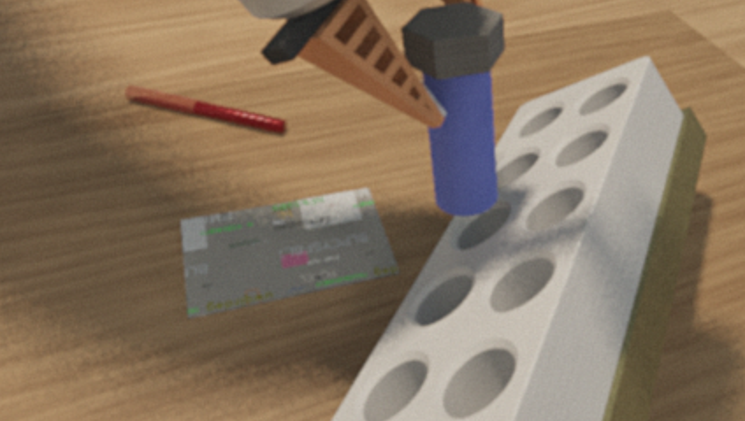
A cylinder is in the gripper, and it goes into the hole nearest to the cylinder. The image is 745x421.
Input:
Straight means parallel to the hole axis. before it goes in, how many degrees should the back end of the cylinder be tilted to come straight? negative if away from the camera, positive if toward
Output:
-18.4°
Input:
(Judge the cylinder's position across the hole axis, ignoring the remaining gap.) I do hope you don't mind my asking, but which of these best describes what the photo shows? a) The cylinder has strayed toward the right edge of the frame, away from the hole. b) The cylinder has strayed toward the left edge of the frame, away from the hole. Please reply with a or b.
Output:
a
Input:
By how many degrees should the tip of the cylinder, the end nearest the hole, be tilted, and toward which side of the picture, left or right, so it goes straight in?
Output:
24.8° to the right
